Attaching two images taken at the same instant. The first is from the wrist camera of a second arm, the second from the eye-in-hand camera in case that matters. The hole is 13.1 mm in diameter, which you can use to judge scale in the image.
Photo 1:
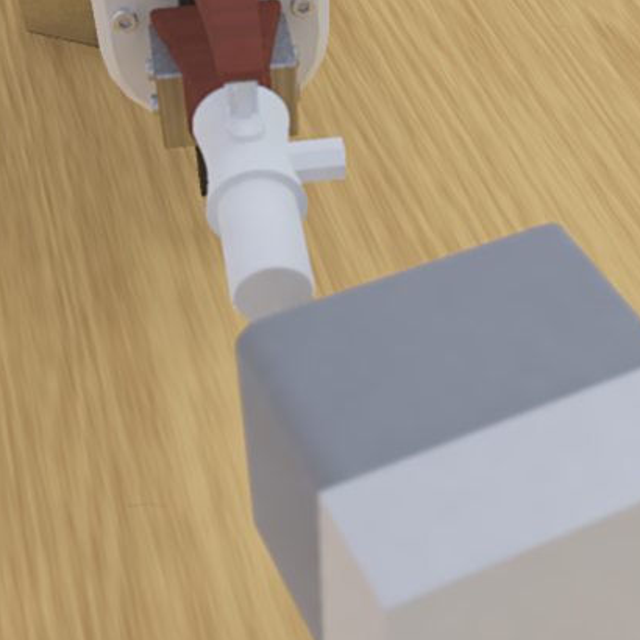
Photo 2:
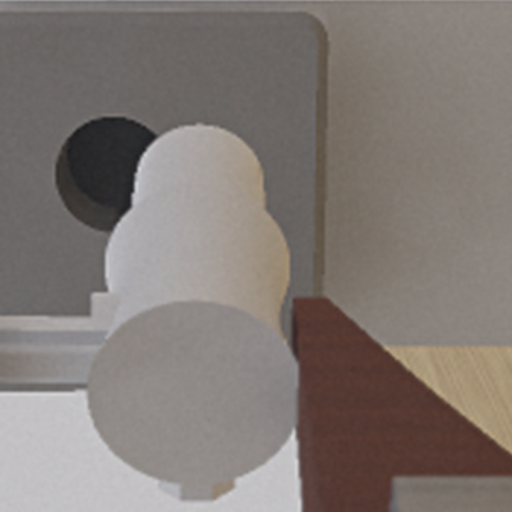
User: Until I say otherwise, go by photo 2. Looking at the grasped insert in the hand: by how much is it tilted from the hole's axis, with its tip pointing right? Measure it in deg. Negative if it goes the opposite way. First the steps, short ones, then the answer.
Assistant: Tip at (199, 183)
30 mm back along its center line: (196, 336)
If it were straight, that would be at (203, 235)
The difference has a component of 7.8 px left
At about 13.15 px/mm, that's 7.8 / 13.15 = 0.6 mm
Its rear end leans asin(0.6 / 30) = 1° that way, so its tip points right
Final answer: 1

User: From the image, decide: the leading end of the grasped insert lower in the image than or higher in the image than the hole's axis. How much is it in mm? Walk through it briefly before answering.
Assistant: Tip at (199, 183), hole at (113, 175)
Gap along the axis ≈ 26.2 mm
Pushed straight in, it lands at (196, 152)
Its miss has a component of 22.5 px up in the image
Scale that way ≈ 8.96 px/mm
Offset = 22.5 / 8.96 = 2.5 mm
Final answer: 2.5 mm higher

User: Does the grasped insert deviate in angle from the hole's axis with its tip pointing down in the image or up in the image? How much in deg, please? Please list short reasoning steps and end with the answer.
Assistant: Tip at (199, 183)
30 mm back along its center line: (196, 336)
If it were straight, that would be at (203, 235)
The difference has a component of 103.6 px down in the image
At about 12.91 px/mm, that's 103.6 / 12.91 = 8.0 mm
Its rear end leans asin(8.0 / 30) = 15° that way, so its tip points up in the image
Final answer: 15° up

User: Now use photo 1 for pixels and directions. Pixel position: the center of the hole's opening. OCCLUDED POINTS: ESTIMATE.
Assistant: (370, 371)

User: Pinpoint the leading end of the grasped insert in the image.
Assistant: (273, 295)

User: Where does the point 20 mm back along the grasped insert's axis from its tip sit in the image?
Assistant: (256, 202)

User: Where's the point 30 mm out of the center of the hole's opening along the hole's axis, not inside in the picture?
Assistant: (276, 225)

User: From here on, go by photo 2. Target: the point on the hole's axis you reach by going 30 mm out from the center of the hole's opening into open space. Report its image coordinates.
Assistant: (98, 215)

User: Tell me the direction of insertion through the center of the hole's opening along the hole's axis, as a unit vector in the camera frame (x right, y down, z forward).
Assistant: [-0.01, -0.25, 0.97]

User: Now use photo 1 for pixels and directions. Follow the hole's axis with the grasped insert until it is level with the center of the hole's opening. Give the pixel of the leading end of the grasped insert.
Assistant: (352, 424)
